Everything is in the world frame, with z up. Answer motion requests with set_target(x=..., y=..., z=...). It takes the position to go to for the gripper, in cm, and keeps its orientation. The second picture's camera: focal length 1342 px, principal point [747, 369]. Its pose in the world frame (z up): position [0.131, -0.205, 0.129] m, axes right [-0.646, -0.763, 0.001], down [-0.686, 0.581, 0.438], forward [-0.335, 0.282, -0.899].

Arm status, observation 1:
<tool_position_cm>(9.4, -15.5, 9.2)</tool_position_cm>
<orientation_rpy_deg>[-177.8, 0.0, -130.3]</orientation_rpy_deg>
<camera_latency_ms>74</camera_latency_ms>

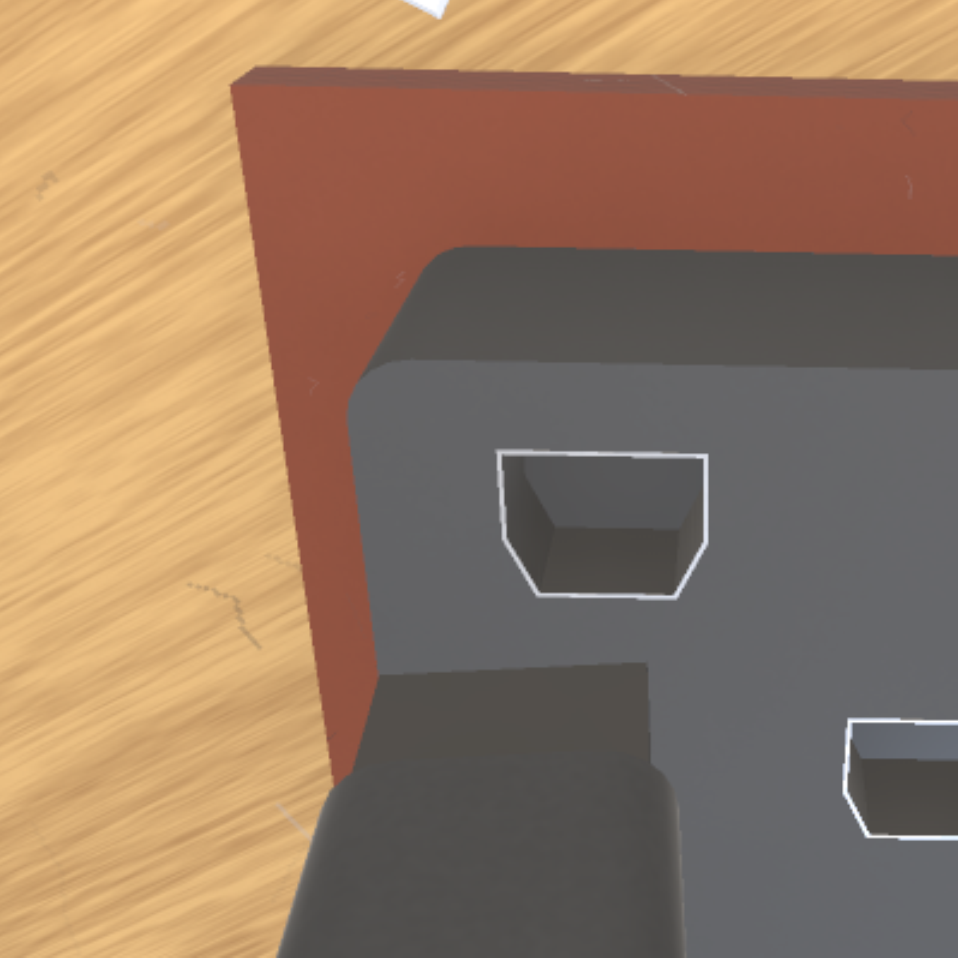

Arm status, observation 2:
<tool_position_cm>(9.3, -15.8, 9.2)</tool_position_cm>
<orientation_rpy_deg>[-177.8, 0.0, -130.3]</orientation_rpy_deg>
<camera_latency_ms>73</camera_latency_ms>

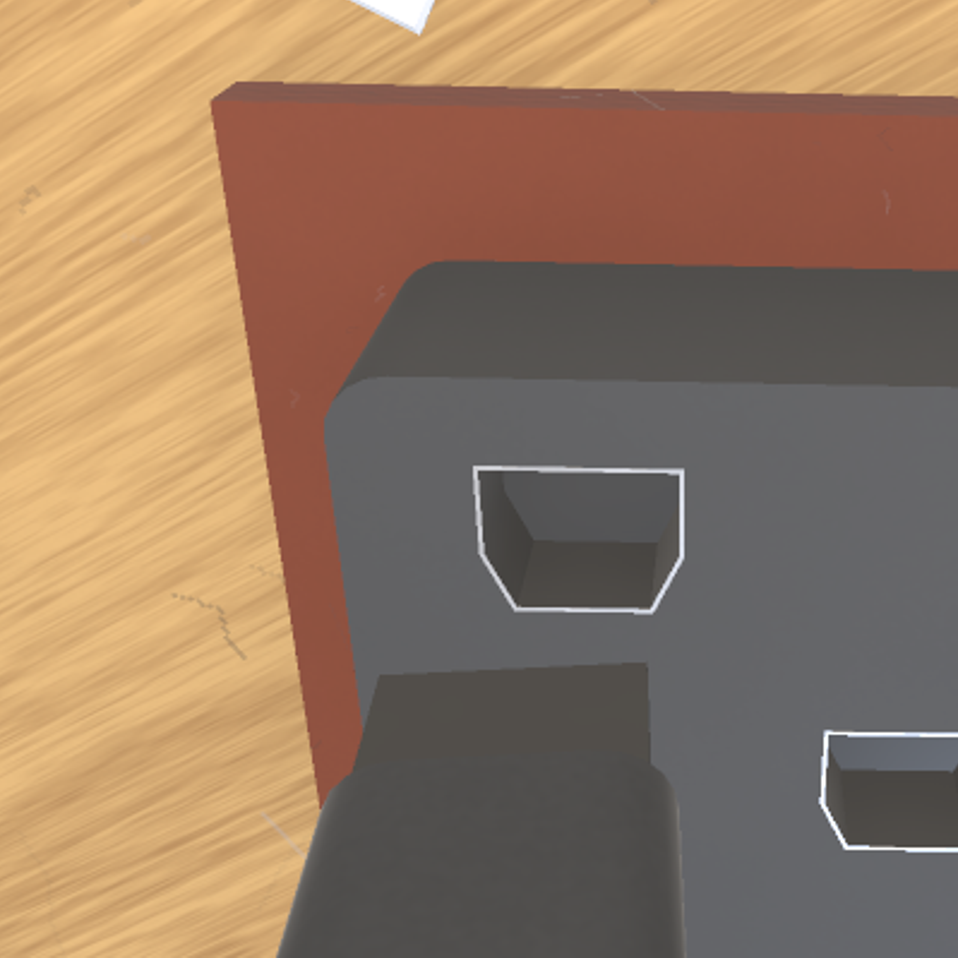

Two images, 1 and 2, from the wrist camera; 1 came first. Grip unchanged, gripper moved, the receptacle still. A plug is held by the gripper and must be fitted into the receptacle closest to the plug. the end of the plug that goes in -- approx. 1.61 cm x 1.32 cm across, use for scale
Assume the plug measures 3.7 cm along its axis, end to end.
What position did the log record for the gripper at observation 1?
(9.4, -15.5, 9.2)
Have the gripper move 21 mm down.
set_target(x=9.3, y=-15.8, z=7.1)
